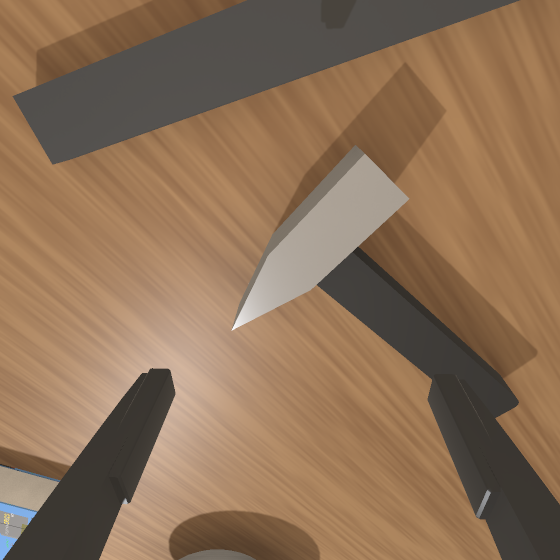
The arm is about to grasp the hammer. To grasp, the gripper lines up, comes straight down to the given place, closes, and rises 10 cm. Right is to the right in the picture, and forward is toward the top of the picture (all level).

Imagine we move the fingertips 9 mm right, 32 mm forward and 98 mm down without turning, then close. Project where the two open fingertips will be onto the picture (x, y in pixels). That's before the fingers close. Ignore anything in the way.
(243, 196) and (397, 195)

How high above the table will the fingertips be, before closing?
3 mm

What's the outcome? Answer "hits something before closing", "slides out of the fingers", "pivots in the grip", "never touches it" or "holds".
pivots in the grip
